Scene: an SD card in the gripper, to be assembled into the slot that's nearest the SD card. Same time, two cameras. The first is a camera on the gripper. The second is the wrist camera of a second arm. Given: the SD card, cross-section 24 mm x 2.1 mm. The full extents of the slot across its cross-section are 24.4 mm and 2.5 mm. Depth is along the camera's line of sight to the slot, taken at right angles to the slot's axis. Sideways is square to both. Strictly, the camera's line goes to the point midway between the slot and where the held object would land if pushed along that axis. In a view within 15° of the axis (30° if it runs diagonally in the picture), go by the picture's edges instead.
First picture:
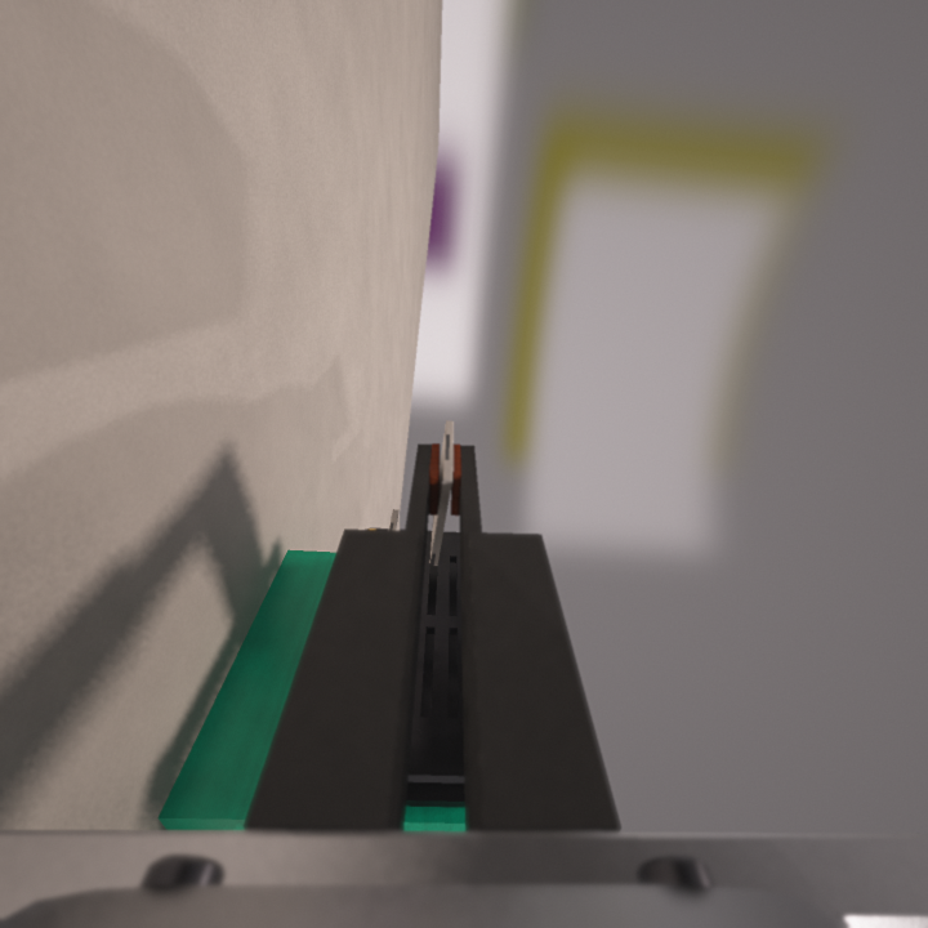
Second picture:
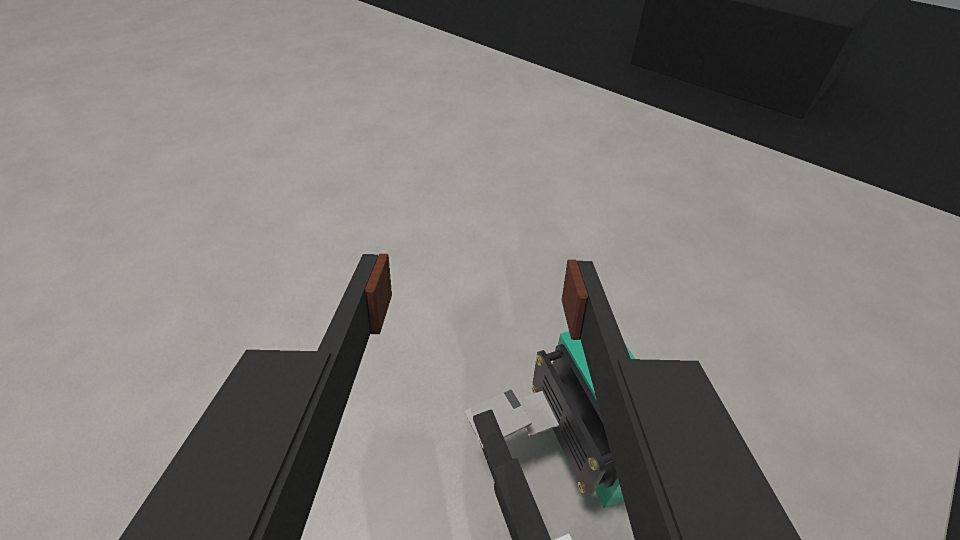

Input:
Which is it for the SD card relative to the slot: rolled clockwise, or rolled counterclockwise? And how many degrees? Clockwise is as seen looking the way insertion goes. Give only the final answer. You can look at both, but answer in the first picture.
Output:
0°
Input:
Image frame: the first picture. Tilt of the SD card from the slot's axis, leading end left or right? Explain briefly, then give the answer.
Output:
Leading end at (435, 532)
30 mm back along its center line: (448, 453)
If it were straight, that would be at (441, 444)
The difference has a component of 7.5 px right
At about 3.94 px/mm, that's 7.5 / 3.94 = 1.9 mm
Its tail end leans asin(1.9 / 30) = 4° that way, so its leading end points left
=> left
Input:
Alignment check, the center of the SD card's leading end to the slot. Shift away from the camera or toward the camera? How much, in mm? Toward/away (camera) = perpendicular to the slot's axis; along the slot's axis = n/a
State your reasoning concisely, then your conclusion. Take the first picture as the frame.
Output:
The first picture: leading end at (435, 532), slot at (432, 582)
The second picture: leading end at (521, 406), slot at (552, 398)
Let g be the gap along the axis, d the offset away from the first picture's camera, and s the offset to the right in the first picture
s ≈ -0.1 mm
In the first picture it looks 14.2 mm out along the axis: 0.67 g + 0.74 d = 14.2
In the second picture it looks 18.8 mm out along the axis: 0.96 g + 0.11 d - 0.26 s = 18.8
Solving: g = 19.4 mm, d = 1.7 mm
=> 1.7 mm toward
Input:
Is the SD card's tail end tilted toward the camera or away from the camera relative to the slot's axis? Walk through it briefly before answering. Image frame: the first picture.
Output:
Leading end at (435, 532)
30 mm back along its center line: (448, 453)
If it were straight, that would be at (441, 444)
The difference has a component of 7.7 px toward the camera
At about 1.96 px/mm, that's 7.7 / 1.96 = 3.9 mm
Its tail end leans asin(3.9 / 30) = 7° that way, so its leading end points away from the camera
=> toward
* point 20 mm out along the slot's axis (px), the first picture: (435, 535)
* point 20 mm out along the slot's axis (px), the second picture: (521, 408)
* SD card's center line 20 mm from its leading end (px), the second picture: (491, 420)
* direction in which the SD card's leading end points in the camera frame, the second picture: [0.88, -0.30, 0.37]
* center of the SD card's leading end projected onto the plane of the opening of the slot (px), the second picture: (550, 395)
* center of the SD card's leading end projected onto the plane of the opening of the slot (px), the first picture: (432, 578)
